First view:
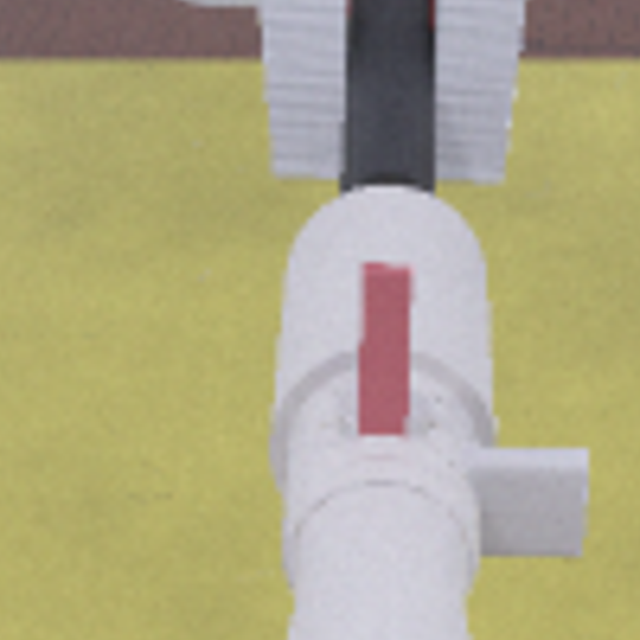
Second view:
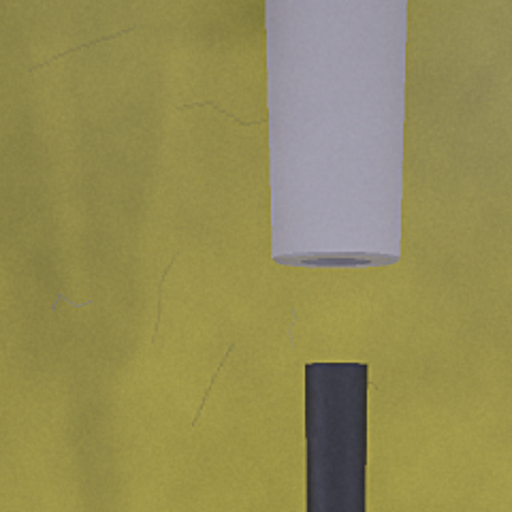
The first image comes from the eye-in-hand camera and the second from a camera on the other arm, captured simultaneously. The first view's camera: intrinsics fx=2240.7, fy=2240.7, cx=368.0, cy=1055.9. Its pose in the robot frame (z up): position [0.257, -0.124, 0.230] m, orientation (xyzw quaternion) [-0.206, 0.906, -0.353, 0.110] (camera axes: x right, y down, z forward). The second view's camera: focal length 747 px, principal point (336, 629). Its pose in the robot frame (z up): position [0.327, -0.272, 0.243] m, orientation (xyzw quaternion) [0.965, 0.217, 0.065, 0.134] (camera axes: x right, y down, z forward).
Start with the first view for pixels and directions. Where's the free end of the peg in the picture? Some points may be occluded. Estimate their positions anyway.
(387, 222)
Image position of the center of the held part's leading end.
(386, 283)
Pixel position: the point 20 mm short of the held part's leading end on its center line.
(383, 416)
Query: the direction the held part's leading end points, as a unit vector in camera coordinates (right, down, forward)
[0.01, -0.68, 0.73]
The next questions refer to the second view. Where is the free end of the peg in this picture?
(336, 363)
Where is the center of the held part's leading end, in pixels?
(336, 262)
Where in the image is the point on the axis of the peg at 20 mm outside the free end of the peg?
(336, 165)
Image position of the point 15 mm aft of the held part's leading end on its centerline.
(336, 102)
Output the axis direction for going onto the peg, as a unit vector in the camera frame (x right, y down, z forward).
[0.00, 0.94, 0.35]
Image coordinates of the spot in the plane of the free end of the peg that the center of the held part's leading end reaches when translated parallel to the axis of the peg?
(336, 363)
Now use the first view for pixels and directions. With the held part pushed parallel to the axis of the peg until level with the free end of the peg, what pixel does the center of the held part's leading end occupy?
(387, 222)
